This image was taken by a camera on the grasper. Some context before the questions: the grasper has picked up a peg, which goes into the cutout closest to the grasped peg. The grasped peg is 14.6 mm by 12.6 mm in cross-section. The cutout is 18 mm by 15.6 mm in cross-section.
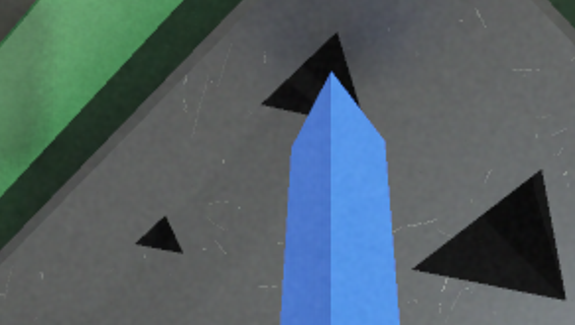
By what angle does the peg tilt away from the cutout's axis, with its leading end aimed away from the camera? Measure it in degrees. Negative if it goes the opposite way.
0

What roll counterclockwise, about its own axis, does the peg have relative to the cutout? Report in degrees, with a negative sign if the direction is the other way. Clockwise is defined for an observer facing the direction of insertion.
19

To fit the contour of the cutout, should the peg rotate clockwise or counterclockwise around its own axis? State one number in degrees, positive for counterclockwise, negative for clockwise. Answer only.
-19

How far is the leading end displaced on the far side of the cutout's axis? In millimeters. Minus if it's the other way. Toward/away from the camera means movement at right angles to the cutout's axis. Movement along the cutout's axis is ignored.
0

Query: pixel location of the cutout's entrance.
(321, 89)

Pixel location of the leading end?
(335, 120)

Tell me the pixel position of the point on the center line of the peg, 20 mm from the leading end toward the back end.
(336, 193)

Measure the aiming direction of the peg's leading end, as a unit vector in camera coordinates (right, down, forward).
[0.00, -0.60, 0.80]

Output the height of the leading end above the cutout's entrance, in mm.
11 mm

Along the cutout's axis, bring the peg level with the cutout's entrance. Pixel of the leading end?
(335, 88)

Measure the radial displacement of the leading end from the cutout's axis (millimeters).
2 mm
